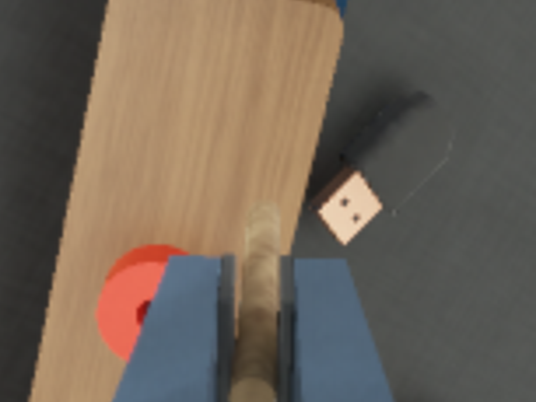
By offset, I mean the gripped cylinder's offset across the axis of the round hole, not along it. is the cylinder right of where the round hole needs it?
yes

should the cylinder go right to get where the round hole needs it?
no

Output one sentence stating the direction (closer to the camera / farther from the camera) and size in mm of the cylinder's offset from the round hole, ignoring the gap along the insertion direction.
The cylinder is 22.3 mm closer to the camera.

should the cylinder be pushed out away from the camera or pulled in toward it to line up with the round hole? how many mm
pushed out away from the camera, 22.3 mm

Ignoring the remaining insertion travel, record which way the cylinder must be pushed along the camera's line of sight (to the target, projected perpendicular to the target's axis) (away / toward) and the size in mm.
Away, 22.3 mm

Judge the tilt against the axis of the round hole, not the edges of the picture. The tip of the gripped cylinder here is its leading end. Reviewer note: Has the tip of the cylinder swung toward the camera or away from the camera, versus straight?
The tip has swung 3° toward the camera.

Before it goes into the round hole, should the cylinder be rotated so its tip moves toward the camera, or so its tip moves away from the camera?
It should be rotated so its tip moves away from the camera.
